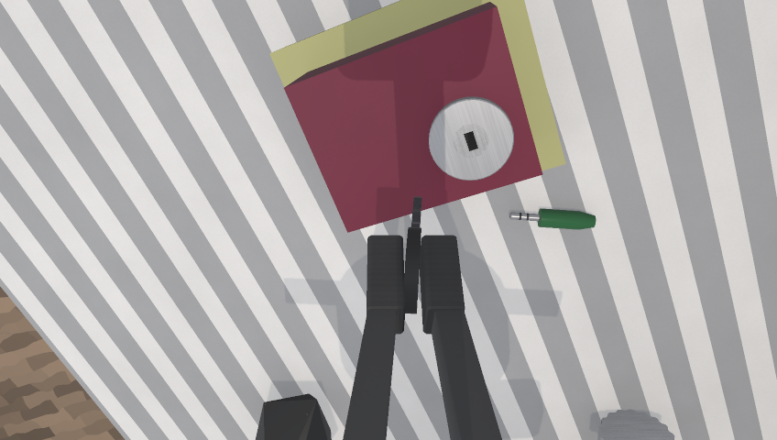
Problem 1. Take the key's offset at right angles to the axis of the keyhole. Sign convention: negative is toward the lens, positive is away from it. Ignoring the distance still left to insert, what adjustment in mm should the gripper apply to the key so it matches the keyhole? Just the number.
-18.0
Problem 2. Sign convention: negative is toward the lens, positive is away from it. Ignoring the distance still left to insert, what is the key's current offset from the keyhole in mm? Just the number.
18.0
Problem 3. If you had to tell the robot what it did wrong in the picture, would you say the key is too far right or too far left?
I'd say it's too far left.
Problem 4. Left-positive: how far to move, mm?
-17.6 mm
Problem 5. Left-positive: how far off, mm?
17.6 mm
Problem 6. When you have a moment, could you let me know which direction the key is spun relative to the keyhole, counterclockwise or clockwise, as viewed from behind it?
Clockwise
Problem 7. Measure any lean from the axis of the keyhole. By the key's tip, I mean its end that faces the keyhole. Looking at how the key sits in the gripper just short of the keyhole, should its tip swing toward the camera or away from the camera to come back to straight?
Its tip should swing 8° away from the camera.
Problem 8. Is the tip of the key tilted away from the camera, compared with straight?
No
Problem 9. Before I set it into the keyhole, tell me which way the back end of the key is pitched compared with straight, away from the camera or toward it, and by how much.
Away from the camera by 8°
